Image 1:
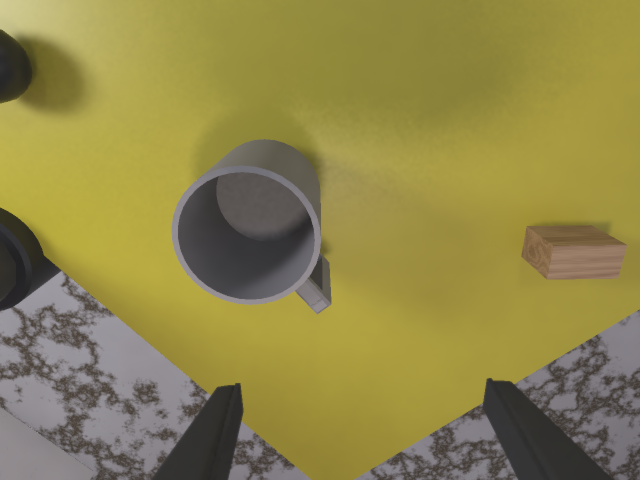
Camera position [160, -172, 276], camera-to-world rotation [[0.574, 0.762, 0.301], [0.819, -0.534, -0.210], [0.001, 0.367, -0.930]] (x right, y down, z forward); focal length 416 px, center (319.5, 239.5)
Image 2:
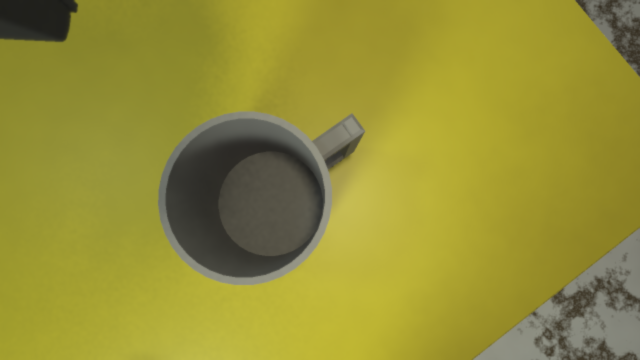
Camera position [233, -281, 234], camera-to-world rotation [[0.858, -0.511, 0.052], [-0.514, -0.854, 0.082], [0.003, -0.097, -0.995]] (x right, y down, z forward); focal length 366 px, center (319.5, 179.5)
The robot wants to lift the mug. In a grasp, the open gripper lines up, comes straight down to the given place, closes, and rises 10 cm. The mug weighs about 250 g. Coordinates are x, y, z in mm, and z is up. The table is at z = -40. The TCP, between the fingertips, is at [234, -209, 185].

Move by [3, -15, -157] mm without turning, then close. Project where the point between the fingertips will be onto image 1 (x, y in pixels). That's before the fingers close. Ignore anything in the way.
[321, 231]

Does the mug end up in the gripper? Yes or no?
Yes
